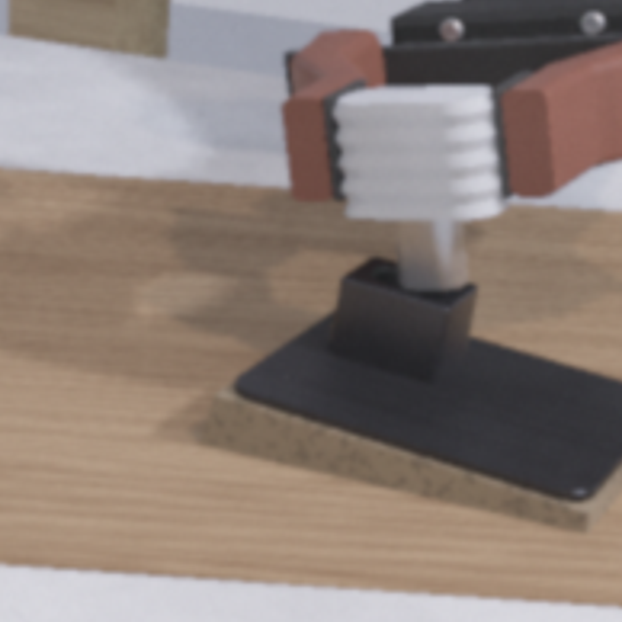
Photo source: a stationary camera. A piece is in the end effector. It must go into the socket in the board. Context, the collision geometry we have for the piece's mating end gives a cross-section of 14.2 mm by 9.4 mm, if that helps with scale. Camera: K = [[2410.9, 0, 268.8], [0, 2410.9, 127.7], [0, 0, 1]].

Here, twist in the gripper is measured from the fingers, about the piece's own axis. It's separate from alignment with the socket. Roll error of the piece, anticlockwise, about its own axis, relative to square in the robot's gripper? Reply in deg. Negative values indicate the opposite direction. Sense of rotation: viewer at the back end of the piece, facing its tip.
-6
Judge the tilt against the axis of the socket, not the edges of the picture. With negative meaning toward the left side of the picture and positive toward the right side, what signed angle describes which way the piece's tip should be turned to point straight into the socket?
-16°
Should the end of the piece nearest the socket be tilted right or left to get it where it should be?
left
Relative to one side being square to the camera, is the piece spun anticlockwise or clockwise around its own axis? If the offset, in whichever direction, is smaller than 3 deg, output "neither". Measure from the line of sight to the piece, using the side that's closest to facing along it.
Clockwise
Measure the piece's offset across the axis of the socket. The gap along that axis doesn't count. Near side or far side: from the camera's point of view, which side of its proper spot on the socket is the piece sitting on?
Near side
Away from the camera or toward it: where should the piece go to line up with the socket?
Away from it
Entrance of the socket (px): (410, 280)
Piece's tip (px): (434, 283)
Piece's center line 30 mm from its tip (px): (418, 141)
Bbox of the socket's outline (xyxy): [374, 268, 447, 294]
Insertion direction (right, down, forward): [-0.15, 0.95, 0.27]
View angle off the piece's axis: 75 deg
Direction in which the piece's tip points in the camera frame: [0.12, 0.98, 0.18]
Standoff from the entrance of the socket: 2.1 mm
